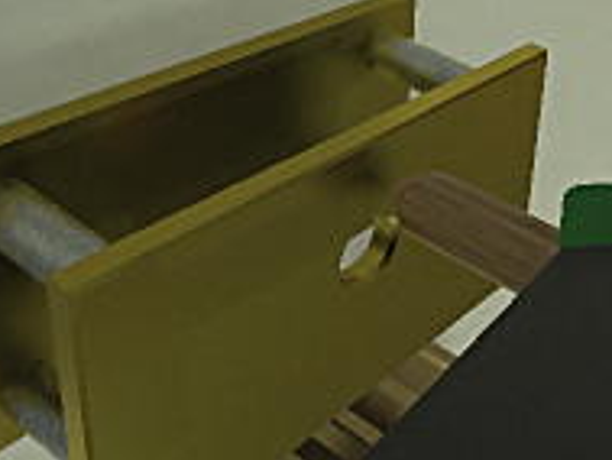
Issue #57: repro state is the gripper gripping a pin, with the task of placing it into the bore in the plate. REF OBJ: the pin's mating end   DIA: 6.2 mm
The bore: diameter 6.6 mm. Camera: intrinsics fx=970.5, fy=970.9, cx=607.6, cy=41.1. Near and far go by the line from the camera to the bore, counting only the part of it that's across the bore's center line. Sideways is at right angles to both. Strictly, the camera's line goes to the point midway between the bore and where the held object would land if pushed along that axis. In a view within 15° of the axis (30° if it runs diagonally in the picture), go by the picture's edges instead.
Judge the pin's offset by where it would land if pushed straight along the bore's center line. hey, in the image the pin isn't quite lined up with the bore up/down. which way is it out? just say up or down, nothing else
up
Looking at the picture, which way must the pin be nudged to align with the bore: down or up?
Down
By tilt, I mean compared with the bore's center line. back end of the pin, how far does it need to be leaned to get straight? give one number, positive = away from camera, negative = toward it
+9.2°
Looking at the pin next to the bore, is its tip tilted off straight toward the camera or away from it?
Its tip is tilted off away from the camera.
